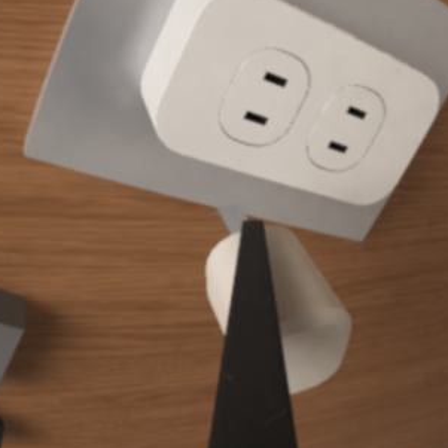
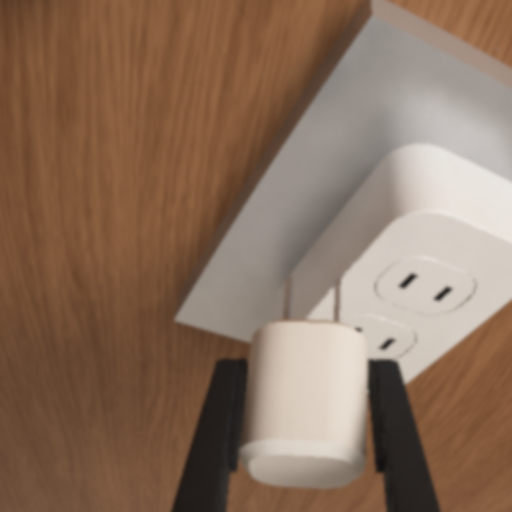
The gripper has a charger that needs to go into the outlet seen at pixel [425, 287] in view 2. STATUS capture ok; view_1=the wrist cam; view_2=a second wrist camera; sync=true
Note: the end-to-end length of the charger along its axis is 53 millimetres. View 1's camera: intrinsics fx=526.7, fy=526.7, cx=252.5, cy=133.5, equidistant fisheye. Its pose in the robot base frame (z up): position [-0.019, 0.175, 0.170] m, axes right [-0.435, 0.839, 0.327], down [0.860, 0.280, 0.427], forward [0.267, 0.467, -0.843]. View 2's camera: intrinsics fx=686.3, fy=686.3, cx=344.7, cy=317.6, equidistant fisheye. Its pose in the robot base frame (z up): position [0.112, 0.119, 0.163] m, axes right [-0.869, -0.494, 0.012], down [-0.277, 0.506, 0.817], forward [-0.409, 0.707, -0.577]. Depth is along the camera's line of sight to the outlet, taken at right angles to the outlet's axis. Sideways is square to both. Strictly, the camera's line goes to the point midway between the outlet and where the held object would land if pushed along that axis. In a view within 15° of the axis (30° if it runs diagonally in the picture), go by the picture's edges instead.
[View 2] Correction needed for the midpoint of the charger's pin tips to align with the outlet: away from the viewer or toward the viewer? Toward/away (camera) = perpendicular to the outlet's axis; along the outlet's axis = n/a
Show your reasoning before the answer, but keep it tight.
View 2: tip at [313, 283], outlet at [425, 287]
View 1: tip at [227, 224], outlet at [265, 99]
Let g be the gap along the axis, d the offset away from view 2's camera, and s the offset to the right in view 2
s ≈ -31.1 mm
In view 2 it looks -4.1 mm out along the axis: 0.79 g + 0.6 d + 0.06 s = -4.1
In view 1 it looks -32.8 mm across the axis (right is positive): 0.83 d + 0.56 s = -32.8
Solving: g = 11.2 mm, d = -18.5 mm
Answer: away
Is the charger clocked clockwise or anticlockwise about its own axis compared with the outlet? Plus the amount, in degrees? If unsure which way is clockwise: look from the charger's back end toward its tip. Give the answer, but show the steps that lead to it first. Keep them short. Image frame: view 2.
Across its tip, its midline runs from [287, 282] to [340, 284]
Matched to the outlet, that would run from [289, 275] to [337, 291]
So it's rolled about 27° anticlockwise
Answer: anticlockwise, 27 degrees
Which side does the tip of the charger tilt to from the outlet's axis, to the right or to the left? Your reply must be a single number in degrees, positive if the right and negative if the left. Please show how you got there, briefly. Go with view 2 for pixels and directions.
Tip at [313, 283]
50 mm back along its center line: [302, 460]
If it were straight, that would be at [311, 458]
The difference has a component of 8.8 px to the left
At about 4.39 px/mm, that's 8.8 / 4.39 = 2.0 mm
Its back end leans asin(2.0 / 50) = 2° that way, so its tip points to the right
Answer: 2
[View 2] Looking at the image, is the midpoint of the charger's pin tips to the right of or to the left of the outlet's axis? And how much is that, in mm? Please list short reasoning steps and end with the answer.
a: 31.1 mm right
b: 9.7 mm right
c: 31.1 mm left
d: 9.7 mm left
Tip at [313, 283], outlet at [425, 287]
Gap along the axis ≈ 11.2 mm
Pushed straight in, it lands at [314, 251]
Its miss has a component of 109.4 px to the left
Scale that way ≈ 3.52 px/mm
Offset = 109.4 / 3.52 = 31.1 mm
Answer: c
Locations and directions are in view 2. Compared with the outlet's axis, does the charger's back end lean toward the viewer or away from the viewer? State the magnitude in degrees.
away, 1 degree
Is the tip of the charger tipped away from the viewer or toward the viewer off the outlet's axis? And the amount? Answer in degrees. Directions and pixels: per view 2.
toward, 1 degree
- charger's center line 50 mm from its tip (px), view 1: [298, 353]
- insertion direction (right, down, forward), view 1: [-0.33, -0.43, 0.84]
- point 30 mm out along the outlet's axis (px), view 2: [434, 375]
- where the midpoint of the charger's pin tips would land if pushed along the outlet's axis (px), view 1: [217, 203]
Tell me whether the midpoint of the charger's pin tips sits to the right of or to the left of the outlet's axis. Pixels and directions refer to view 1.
left
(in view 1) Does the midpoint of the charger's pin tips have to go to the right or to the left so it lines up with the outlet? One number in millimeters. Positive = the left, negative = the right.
-29.3
